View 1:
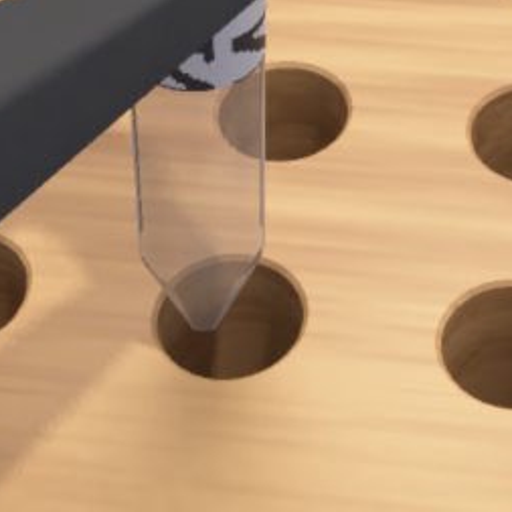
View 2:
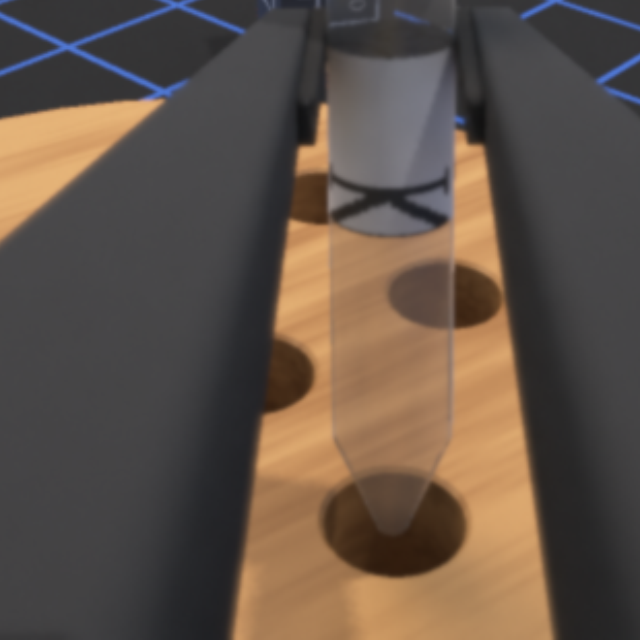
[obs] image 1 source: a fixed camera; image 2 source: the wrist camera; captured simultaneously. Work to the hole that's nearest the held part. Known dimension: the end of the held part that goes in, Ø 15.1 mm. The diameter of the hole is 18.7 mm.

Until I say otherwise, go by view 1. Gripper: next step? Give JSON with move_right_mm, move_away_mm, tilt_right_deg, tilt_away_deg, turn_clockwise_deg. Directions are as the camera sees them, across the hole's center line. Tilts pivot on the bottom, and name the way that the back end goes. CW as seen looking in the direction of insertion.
{"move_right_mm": 3.3, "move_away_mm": 1.9, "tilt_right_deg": -5, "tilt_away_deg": -5, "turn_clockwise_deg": 0}

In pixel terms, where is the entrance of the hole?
[230, 315]

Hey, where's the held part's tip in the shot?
[204, 320]

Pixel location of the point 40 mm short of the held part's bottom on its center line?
[196, 71]

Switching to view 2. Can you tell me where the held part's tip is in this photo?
[392, 525]

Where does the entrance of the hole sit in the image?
[395, 518]

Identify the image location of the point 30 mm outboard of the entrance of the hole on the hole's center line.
[399, 324]

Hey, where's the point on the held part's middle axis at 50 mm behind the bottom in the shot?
[391, 158]

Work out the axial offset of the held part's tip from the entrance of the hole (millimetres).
2.2 mm

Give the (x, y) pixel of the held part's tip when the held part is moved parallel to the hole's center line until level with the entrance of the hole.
[392, 539]

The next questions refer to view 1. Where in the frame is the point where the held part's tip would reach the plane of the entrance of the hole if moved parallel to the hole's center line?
[206, 331]

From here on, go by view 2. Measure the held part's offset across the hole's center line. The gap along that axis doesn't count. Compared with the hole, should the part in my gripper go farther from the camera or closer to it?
It should go farther from the camera.

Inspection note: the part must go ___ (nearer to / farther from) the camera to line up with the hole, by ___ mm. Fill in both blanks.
Farther from, 3.7 mm
